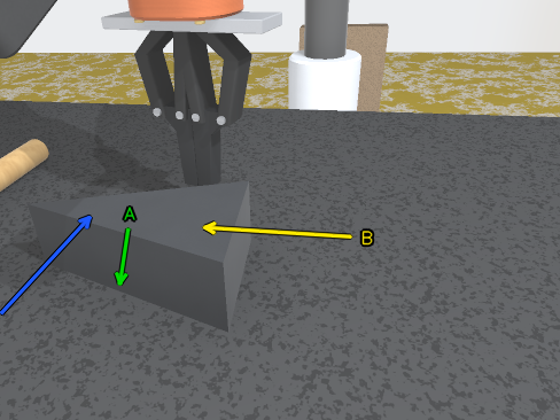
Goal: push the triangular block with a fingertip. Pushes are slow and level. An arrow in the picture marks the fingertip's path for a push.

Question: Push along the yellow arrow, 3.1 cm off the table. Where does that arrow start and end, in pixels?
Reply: From [350, 236] to [205, 227]

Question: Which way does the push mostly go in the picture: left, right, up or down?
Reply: left

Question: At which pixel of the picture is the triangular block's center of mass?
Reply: [167, 244]

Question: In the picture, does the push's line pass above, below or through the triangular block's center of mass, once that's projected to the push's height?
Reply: Through it

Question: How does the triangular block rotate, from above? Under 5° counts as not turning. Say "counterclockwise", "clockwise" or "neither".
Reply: neither
